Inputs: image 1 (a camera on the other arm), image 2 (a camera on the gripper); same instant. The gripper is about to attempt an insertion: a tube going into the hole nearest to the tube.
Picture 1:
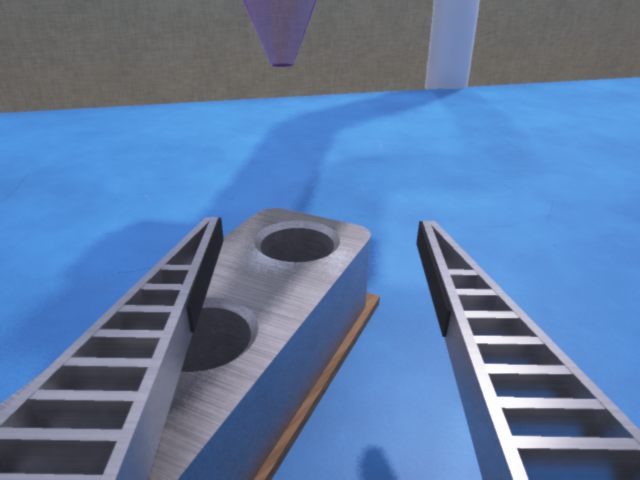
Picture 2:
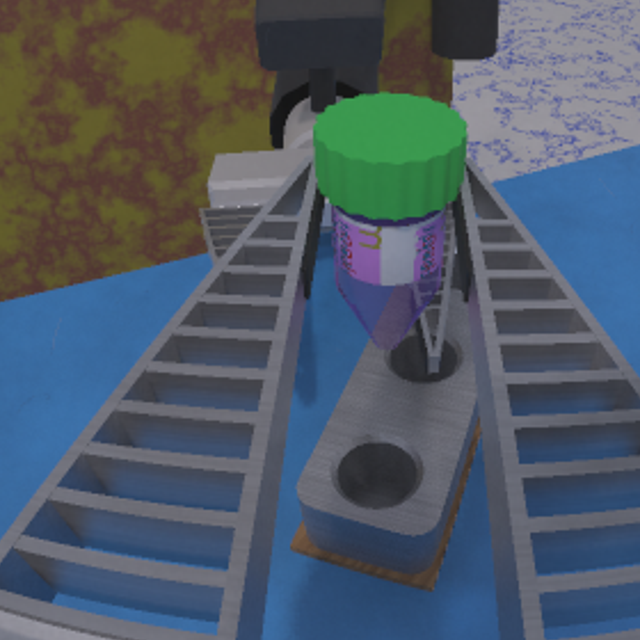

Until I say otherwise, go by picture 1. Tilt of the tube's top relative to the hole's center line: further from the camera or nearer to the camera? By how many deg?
Further, 1°

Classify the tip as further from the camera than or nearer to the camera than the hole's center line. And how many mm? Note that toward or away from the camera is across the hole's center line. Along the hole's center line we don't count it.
Nearer, 1.0 mm

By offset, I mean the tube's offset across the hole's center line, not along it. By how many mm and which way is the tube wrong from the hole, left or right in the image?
3.8 mm left

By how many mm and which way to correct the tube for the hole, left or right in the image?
3.8 mm right
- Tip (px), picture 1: (282, 65)
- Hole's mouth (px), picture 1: (297, 239)
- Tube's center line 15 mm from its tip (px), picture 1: (280, 7)
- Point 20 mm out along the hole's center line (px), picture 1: (296, 185)
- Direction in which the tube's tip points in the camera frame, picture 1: [0.00, 0.89, 0.46]
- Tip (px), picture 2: (386, 341)
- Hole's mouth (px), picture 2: (376, 469)
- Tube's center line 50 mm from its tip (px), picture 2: (389, 172)
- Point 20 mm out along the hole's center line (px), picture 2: (375, 433)
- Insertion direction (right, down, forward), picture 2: [0.01, 0.86, 0.52]
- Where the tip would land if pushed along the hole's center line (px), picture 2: (388, 465)
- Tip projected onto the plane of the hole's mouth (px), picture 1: (286, 241)
